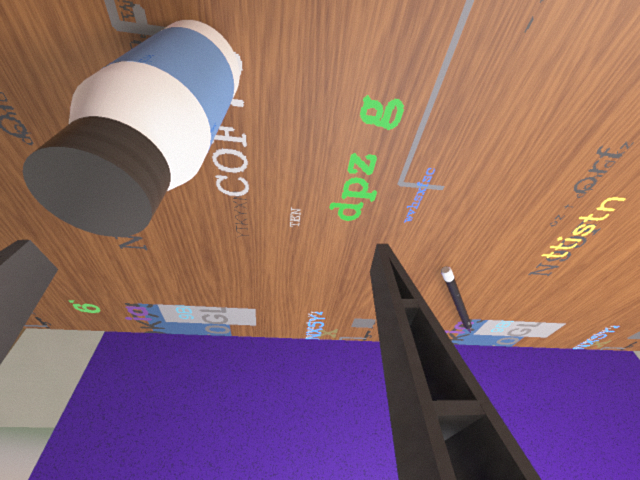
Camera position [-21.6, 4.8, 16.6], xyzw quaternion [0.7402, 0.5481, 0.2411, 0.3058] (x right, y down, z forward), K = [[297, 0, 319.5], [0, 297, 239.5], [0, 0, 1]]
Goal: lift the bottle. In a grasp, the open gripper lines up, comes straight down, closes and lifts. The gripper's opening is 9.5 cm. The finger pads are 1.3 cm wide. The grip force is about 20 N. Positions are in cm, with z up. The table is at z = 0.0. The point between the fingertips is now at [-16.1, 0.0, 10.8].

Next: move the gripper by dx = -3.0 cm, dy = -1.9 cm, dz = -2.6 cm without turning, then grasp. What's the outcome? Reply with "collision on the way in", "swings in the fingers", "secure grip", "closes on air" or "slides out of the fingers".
secure grip
